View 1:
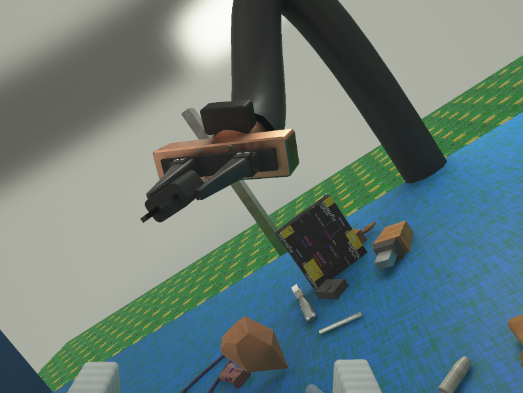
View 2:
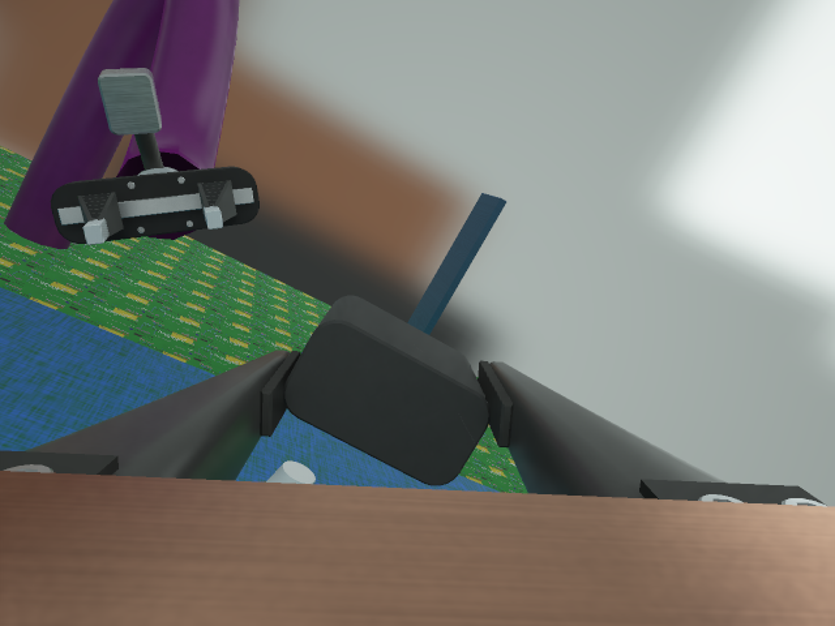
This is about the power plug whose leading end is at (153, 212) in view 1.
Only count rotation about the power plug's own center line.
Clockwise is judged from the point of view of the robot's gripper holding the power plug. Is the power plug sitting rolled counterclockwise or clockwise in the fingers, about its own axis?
Clockwise
